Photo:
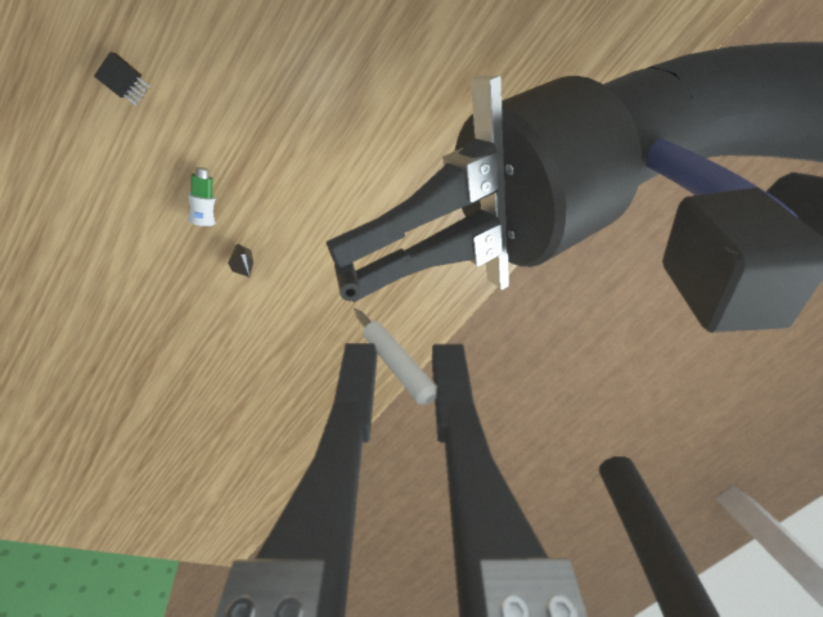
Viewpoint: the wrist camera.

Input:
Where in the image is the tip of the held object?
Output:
(354, 308)
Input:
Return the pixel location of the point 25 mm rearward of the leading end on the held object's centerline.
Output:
(386, 347)
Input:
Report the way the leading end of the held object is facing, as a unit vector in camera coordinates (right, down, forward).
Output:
[-0.55, -0.53, 0.64]
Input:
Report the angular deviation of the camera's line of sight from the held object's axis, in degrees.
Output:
44
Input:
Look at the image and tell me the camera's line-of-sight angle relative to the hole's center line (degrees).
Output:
35
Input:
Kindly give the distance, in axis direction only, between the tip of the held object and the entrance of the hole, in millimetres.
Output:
11.0
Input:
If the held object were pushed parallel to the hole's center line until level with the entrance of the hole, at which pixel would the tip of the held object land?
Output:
(350, 292)
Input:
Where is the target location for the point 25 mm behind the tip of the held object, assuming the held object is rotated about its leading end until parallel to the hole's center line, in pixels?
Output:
(364, 352)
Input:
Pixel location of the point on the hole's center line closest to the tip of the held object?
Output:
(354, 308)
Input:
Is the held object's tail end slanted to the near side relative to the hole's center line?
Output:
No
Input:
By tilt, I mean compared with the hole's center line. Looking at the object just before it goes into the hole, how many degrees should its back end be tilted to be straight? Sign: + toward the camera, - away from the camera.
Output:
+3°
